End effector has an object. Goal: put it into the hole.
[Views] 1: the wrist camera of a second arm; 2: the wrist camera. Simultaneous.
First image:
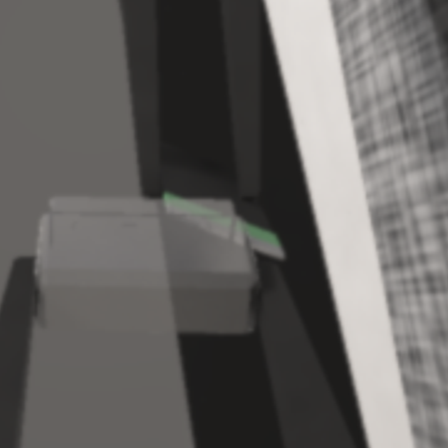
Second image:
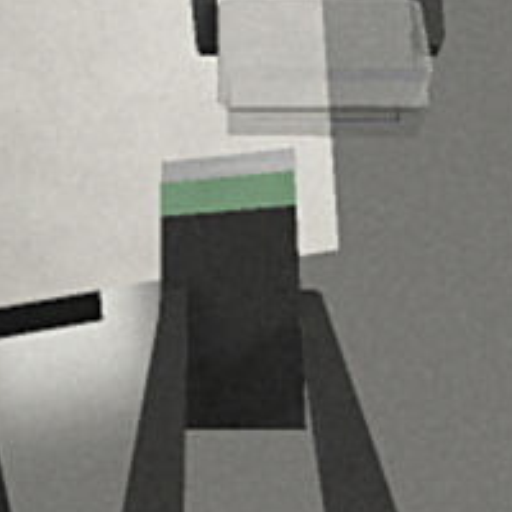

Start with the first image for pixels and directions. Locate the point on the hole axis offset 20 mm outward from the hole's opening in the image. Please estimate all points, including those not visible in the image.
[137, 162]
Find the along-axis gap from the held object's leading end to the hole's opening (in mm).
3.5 mm
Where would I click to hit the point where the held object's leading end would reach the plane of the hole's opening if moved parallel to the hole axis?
[228, 247]
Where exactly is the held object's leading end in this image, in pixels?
[226, 236]
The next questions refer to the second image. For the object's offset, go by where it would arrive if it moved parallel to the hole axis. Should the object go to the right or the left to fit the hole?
It should go to the right.
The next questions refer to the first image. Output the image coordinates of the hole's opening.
[141, 220]
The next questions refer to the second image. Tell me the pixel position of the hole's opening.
[325, 121]
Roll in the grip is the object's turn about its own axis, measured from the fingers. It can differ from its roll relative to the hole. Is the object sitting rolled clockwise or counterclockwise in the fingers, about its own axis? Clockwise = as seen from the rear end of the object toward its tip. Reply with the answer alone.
counterclockwise
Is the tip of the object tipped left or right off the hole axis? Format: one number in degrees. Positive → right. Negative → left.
1
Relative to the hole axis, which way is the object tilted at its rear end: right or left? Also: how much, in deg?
left, 1°
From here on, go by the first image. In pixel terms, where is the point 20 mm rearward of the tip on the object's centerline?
[213, 197]
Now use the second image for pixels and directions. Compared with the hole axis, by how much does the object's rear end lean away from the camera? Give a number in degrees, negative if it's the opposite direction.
13
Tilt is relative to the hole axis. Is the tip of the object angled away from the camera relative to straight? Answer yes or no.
no
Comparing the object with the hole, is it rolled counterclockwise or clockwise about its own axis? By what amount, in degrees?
counterclockwise, 21°
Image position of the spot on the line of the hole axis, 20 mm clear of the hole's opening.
[336, 227]
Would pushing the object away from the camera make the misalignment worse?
Yes
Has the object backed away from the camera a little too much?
Yes
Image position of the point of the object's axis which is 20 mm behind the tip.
[227, 269]
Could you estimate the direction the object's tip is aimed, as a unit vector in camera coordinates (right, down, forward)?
[0.00, -0.93, 0.36]
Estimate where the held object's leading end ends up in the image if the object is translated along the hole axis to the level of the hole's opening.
[225, 138]
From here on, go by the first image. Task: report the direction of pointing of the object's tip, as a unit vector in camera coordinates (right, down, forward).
[-0.01, 0.23, -0.97]
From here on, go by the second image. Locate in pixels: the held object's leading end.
[226, 155]
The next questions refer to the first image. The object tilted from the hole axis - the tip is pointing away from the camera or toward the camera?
toward
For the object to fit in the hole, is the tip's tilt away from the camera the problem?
No
